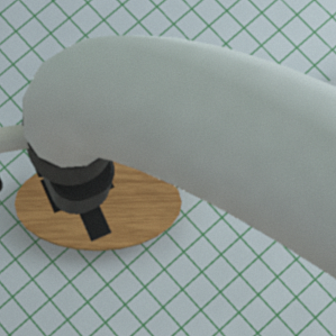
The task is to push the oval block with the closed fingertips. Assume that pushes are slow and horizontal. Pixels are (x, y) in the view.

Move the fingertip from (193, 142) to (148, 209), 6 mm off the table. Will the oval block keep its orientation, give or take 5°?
No
